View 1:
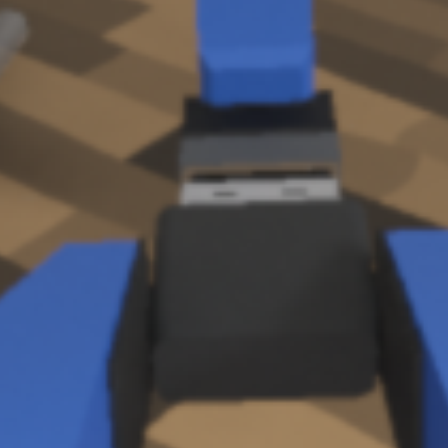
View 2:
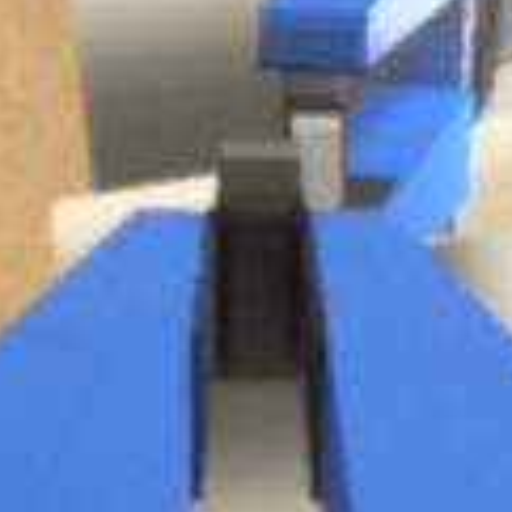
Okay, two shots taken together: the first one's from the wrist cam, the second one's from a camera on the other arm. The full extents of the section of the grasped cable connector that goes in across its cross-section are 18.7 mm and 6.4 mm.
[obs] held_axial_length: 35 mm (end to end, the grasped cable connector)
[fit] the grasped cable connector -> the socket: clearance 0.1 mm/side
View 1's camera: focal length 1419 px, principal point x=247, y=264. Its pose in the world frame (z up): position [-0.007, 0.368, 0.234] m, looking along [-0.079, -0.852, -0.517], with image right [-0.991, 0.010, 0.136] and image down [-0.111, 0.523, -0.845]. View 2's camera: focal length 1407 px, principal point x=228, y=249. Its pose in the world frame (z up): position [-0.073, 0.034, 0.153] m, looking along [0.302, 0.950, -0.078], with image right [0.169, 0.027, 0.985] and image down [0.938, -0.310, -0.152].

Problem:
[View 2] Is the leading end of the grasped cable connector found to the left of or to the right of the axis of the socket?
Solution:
Right
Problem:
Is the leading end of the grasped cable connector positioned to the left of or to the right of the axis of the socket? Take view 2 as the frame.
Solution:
Right
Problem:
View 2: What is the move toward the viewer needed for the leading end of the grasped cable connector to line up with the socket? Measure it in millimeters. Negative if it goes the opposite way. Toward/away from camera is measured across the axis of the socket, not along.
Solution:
+1
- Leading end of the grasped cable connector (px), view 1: x=259, y=203
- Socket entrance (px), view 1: x=261, y=193
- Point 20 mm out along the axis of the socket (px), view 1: x=264, y=270
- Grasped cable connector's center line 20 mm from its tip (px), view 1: x=263, y=290
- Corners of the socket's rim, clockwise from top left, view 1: x=190, y=173, x=331, y=168, x=331, y=212, x=193, y=217
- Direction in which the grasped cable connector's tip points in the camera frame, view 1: [-0.01, -0.52, 0.85]
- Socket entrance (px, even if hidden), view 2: x=259, y=228
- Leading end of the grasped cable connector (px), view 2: x=315, y=195
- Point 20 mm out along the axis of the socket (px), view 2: x=261, y=185
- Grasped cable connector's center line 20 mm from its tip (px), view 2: x=311, y=158
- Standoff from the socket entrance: 16 mm
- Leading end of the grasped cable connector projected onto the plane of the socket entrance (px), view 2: x=319, y=231
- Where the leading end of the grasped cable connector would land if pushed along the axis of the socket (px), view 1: x=257, y=144
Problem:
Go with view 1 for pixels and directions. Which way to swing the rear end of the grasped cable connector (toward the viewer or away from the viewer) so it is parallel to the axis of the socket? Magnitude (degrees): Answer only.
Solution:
0.0°
